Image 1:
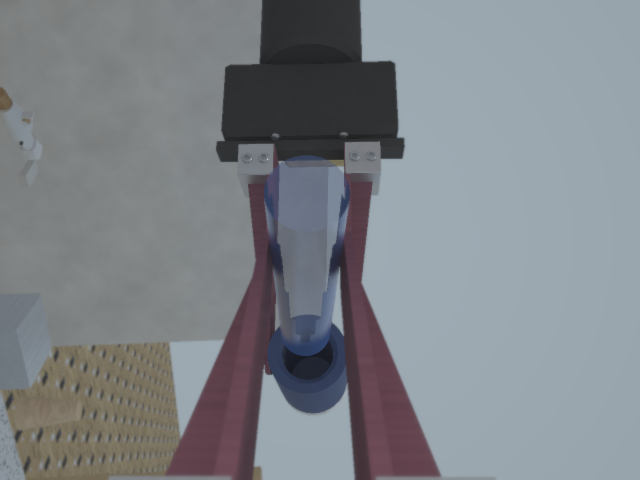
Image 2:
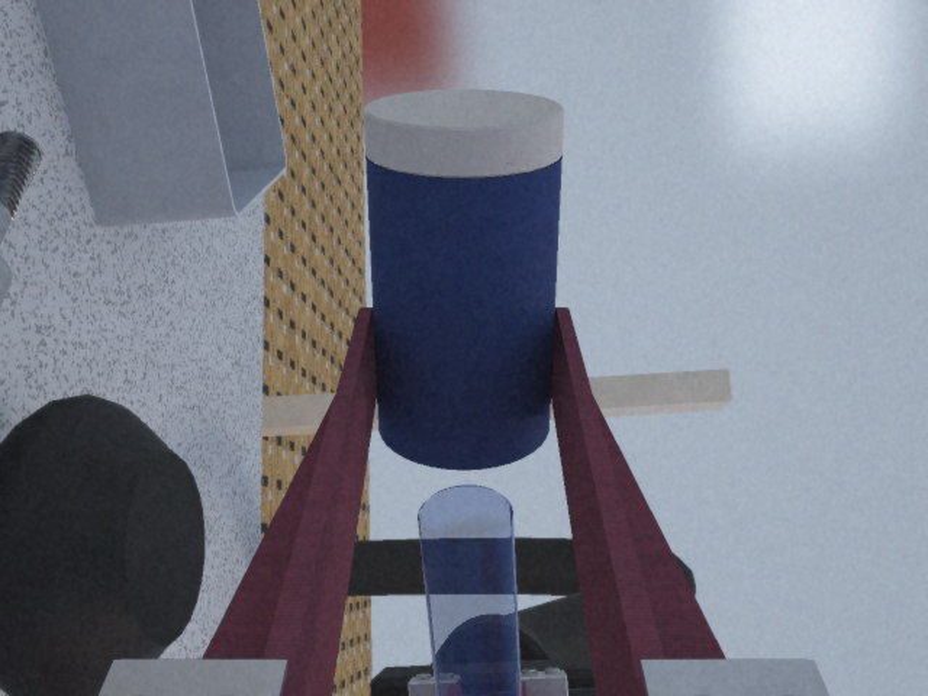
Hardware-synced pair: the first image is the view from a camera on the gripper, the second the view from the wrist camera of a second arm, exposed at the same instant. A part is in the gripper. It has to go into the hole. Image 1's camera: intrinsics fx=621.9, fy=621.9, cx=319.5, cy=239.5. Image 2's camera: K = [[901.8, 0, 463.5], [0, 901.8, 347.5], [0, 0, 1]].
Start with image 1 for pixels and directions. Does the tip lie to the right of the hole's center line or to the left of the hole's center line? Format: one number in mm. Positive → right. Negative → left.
0
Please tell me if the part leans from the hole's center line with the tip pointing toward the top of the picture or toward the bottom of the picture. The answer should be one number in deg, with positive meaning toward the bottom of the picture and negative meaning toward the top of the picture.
0
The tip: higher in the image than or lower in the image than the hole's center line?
higher
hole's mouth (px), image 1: [307, 352]
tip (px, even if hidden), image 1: [305, 332]
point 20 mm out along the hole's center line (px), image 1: [304, 340]
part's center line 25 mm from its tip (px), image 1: [305, 313]
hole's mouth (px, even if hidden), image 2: [464, 423]
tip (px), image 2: [465, 509]
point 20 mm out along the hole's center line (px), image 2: [464, 506]
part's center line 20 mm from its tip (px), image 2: [470, 586]
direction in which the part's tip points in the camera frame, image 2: [-0.06, -0.90, -0.43]
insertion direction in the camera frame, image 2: [0.00, -0.90, -0.43]
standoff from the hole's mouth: 18 mm
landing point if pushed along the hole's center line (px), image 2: [465, 433]
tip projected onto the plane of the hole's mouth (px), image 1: [307, 343]
